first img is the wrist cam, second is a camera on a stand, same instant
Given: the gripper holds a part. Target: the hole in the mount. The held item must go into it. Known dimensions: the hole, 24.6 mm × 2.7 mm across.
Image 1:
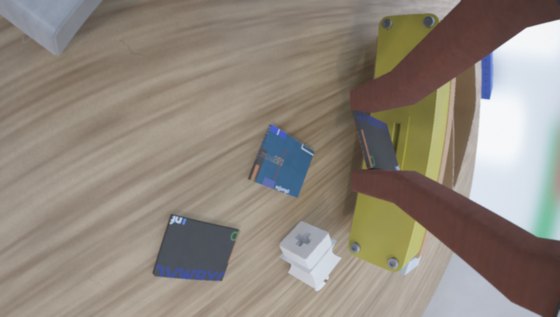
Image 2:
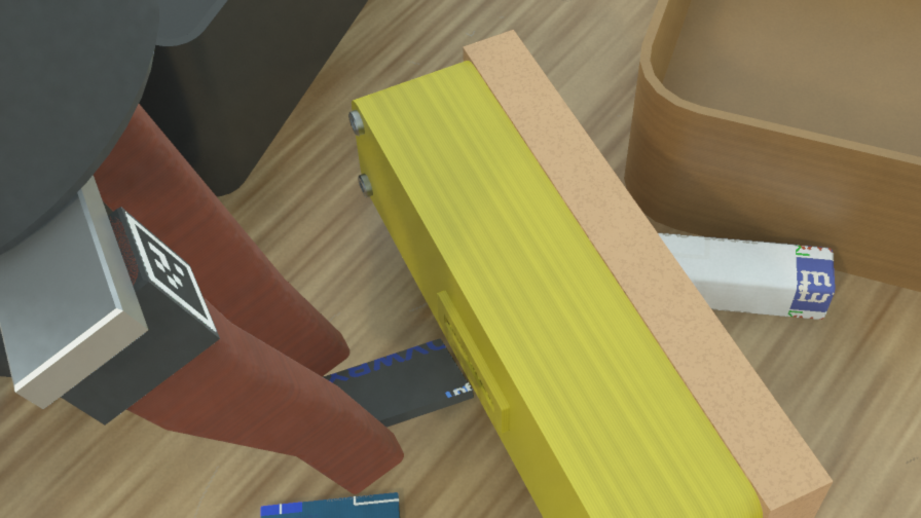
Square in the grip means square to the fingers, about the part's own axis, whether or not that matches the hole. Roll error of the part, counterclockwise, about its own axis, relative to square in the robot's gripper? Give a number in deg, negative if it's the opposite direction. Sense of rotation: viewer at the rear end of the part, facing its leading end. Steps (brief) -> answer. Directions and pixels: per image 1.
Across its leading end, its midline runs from [385, 124] to [398, 171]
Square in the fingers, that would run from [391, 123] to [391, 172]
So it's rolled about 18° counterclockwise
=> 18
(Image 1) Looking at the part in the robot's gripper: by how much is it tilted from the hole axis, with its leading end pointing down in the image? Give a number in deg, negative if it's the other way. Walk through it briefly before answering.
Leading end at [391, 147]
30 mm back along its center line: [363, 138]
If it were straight, that would be at [362, 145]
The difference has a component of 6.1 px up in the image
At about 2.58 px/mm, that's 6.1 / 2.58 = 2.4 mm
Its rear end leans asin(2.4 / 30) = 5° that way, so its leading end points down in the image
=> 5
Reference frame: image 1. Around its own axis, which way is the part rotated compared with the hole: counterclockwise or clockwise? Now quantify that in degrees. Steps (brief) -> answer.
Across its leading end, its midline runs from [385, 124] to [398, 171]
Matched to the hole, that would run from [395, 123] to [386, 172]
So it's rolled about 28° counterclockwise
=> counterclockwise, 28 degrees
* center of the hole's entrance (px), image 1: [393, 148]
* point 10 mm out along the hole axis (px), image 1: [385, 147]
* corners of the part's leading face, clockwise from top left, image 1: [383, 125], [386, 123], [400, 171], [396, 172]
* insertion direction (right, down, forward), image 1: [0.71, 0.00, 0.70]
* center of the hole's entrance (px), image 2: [468, 362]
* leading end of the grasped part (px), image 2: [457, 366]
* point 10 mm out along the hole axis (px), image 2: [426, 379]
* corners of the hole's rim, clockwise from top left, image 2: [444, 316], [492, 403], [492, 410], [445, 323]
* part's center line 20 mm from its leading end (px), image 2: [370, 395]
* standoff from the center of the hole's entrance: 2.7 mm
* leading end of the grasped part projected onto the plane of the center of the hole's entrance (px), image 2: [468, 362]
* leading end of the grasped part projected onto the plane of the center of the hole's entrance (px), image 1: [393, 147]
